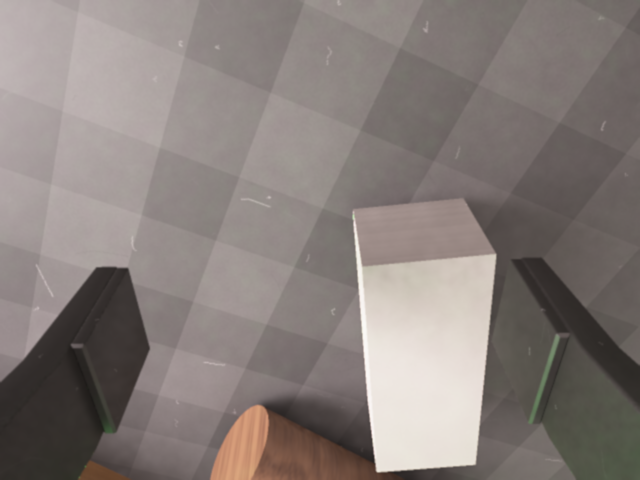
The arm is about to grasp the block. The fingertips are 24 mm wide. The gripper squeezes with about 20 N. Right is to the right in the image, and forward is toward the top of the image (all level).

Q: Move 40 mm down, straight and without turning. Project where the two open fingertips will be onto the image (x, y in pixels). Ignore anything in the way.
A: (181, 223) and (455, 217)

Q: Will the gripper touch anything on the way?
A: Yes.

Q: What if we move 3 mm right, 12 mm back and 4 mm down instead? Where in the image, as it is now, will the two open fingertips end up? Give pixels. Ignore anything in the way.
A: (166, 336) and (495, 329)

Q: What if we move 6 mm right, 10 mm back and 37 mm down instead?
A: (203, 257) and (471, 251)
